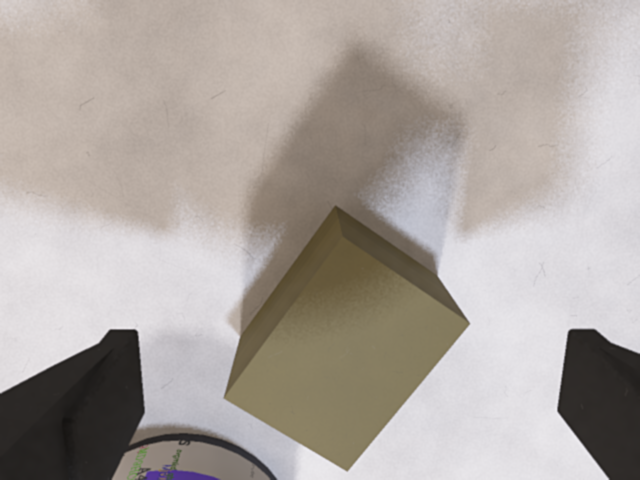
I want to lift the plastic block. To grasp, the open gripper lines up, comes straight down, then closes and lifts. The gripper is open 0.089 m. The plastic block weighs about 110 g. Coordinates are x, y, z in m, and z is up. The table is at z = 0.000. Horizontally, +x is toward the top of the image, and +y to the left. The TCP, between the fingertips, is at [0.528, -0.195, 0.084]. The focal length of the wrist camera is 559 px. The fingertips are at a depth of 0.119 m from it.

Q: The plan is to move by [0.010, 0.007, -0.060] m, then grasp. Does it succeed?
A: No

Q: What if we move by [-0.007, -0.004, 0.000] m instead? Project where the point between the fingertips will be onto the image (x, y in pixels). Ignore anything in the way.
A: [369, 402]

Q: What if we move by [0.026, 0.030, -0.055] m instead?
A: [237, 199]
